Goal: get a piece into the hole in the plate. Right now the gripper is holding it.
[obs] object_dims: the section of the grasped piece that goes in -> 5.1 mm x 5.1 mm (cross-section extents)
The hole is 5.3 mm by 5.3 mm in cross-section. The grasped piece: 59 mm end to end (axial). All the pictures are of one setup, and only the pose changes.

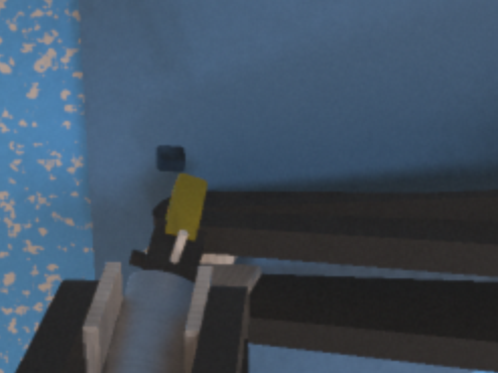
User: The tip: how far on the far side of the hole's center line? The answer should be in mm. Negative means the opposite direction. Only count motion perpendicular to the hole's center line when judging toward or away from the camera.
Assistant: -4.5

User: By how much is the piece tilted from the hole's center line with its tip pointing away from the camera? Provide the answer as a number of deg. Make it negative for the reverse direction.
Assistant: -6.1

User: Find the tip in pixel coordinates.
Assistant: x=190, y=187

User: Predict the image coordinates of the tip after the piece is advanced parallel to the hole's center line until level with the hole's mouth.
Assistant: x=201, y=144

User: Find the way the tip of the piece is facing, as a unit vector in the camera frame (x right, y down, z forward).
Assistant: [0.03, -0.52, 0.85]

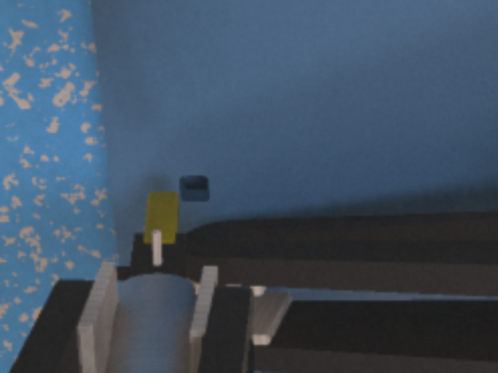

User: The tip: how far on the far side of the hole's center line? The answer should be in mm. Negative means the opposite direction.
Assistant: -2.6

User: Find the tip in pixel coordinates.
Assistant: x=163, y=204

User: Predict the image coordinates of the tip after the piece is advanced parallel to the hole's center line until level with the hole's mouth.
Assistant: x=174, y=170

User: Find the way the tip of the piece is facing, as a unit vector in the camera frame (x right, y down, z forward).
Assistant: [-0.09, -0.42, 0.90]

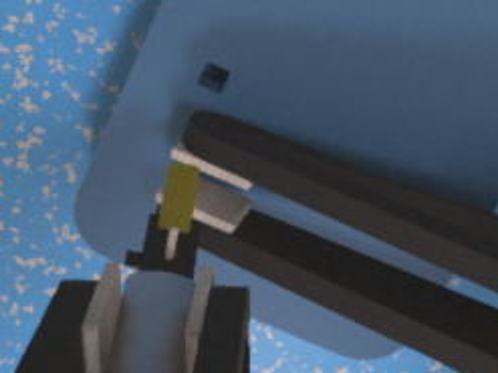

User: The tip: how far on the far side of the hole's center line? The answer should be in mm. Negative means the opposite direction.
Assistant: 3.3

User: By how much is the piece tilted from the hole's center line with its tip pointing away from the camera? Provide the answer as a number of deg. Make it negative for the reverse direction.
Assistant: -10.4

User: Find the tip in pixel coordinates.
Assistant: x=182, y=175

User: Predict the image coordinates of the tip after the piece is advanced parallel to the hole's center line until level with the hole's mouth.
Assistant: x=206, y=91

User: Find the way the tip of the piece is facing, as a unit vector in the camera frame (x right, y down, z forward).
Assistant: [0.01, -0.59, 0.81]

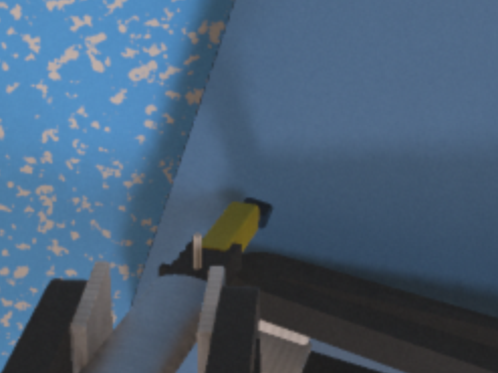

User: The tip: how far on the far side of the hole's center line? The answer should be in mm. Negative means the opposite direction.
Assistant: -3.2

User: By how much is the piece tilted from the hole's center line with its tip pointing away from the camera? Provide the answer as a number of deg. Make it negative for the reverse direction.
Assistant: 0.8

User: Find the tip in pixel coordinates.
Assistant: x=244, y=216

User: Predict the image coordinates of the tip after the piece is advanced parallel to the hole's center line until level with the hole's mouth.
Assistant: x=247, y=195

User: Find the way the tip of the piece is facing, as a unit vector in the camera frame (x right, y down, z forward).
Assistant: [0.26, -0.36, 0.90]

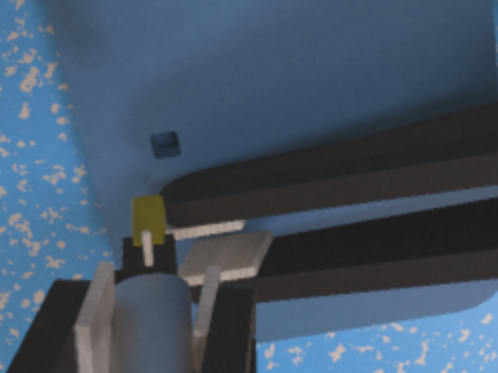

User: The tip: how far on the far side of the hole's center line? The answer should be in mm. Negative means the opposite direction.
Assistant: 0.6

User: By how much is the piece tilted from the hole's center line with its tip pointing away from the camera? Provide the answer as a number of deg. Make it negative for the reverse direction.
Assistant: 1.9

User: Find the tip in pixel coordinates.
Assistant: x=148, y=208

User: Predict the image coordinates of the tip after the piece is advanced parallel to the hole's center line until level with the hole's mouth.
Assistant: x=159, y=147

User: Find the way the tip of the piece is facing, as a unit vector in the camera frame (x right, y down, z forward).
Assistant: [-0.16, -0.40, 0.90]

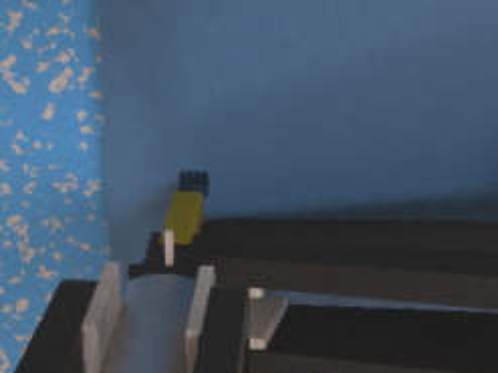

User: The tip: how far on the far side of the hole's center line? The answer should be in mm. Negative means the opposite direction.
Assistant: 0.0

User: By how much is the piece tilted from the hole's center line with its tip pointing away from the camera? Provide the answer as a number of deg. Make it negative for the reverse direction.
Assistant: 0.0

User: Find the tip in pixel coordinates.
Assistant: x=188, y=204

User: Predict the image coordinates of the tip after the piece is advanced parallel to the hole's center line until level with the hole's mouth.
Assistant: x=193, y=184

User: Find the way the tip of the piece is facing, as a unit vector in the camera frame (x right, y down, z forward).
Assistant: [0.02, -0.42, 0.91]

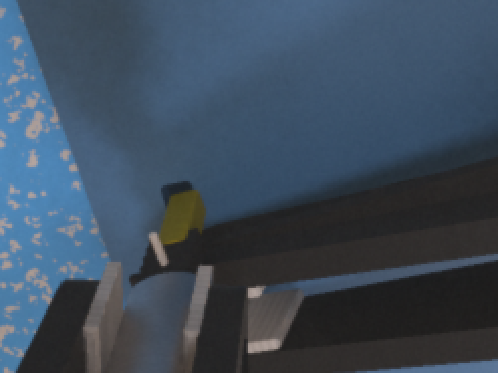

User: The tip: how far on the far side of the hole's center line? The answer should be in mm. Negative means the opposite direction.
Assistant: 0.2

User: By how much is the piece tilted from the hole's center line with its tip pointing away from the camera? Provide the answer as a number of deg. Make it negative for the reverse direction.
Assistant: 0.0

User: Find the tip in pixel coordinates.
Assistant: x=188, y=204

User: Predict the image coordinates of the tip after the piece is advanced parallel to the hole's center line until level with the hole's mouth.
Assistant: x=189, y=201

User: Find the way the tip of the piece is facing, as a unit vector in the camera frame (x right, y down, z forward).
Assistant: [0.02, -0.42, 0.91]

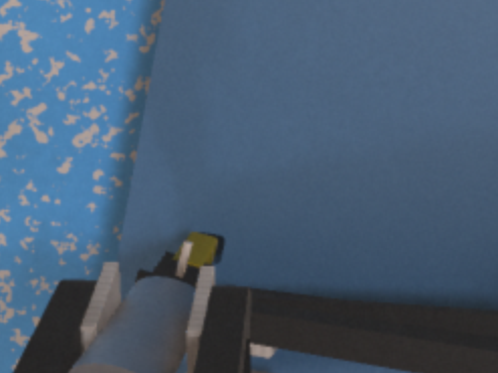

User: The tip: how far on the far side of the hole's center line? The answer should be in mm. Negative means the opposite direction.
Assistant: -1.2

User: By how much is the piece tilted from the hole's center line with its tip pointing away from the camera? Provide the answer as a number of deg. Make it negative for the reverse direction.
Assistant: 0.4

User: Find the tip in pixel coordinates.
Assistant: x=201, y=247

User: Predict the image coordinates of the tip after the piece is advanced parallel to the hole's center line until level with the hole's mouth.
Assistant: x=203, y=240

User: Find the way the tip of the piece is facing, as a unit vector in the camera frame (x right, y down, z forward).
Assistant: [0.07, -0.17, 0.98]
